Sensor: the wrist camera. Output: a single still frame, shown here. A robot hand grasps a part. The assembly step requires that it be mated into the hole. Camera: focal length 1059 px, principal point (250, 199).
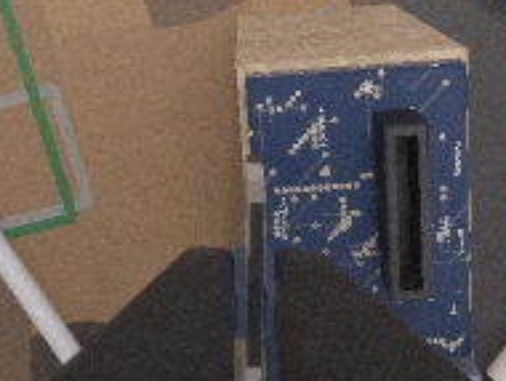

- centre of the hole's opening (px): (409, 215)
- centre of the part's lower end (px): (252, 236)
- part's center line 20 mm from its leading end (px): (253, 274)
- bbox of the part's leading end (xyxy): [243, 153, 261, 316]
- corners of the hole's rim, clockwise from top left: (394, 136), (418, 134), (423, 290), (400, 292)
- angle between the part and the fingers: 7 degrees
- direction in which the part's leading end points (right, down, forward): [-0.01, -0.21, 0.98]
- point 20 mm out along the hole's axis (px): (431, 254)
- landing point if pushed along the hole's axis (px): (250, 208)
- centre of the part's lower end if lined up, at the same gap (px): (425, 243)

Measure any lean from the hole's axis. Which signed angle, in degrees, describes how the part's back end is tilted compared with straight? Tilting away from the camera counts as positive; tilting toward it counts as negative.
-3°

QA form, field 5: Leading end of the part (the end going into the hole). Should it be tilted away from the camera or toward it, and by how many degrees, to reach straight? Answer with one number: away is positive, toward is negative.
-3°

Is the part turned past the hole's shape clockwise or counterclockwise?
clockwise

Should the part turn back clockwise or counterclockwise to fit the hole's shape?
counterclockwise

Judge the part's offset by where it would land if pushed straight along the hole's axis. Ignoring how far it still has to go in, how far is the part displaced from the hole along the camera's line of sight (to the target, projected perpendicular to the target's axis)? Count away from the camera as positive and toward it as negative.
-8.5 mm

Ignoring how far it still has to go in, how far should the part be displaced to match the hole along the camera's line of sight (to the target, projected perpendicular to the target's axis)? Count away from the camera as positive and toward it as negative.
+8.5 mm

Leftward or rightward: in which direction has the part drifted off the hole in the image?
Leftward

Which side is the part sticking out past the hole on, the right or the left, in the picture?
left
